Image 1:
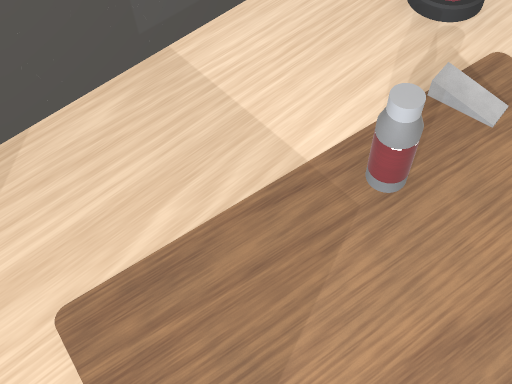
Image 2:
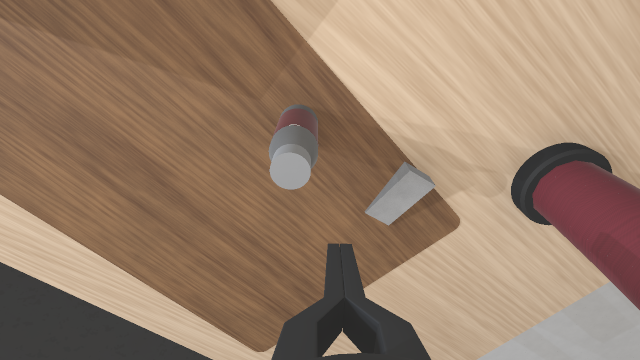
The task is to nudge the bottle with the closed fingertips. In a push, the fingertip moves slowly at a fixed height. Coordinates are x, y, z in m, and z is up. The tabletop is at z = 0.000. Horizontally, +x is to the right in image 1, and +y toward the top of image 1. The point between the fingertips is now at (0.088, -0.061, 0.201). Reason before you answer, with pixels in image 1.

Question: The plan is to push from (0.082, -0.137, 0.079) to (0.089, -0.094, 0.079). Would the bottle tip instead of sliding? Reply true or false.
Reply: Center of mass: (394, 143)
Path: (399, 166) to (400, 123)
The push is 0.079 m up, and the edge of the base is 0.019 m past the center of mass.
Tipping takes table friction over about 0.2, and most tables have more.
Answer: true
